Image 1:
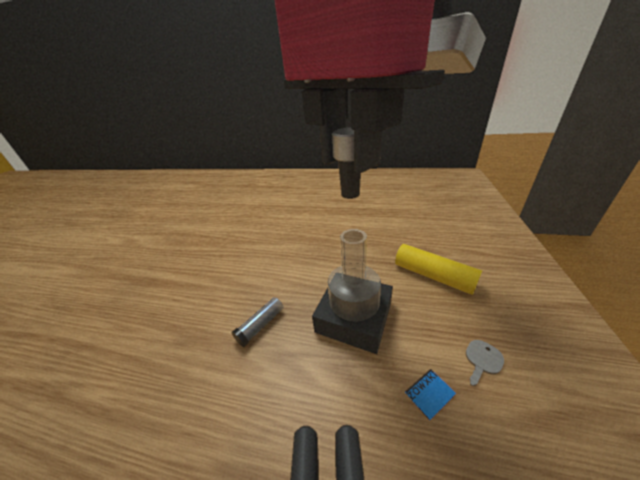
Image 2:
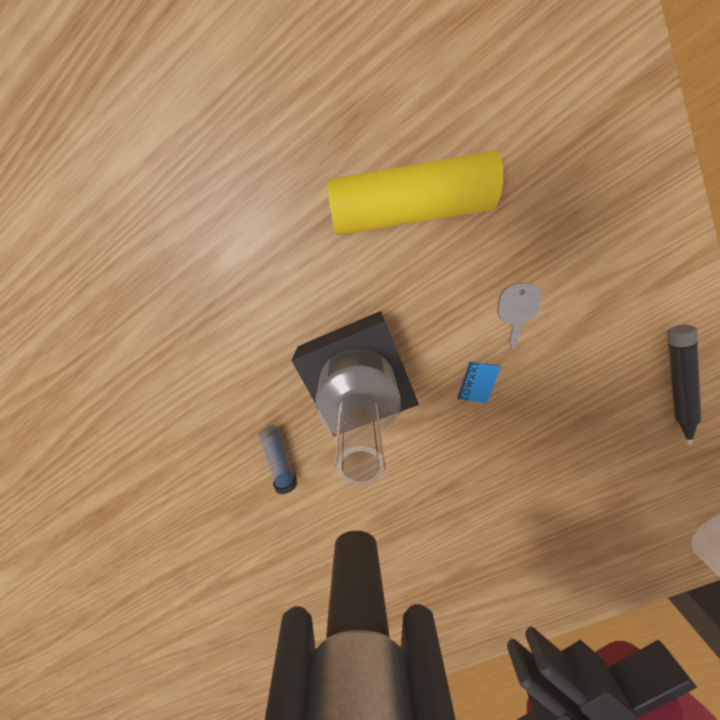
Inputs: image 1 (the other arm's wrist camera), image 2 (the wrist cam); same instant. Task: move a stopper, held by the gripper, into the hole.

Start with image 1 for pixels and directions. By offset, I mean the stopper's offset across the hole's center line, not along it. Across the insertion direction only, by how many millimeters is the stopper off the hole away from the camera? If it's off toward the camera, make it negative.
+2 mm

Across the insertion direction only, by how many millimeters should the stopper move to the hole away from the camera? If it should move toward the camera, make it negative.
-2 mm

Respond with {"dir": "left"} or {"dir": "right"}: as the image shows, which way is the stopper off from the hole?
{"dir": "left"}
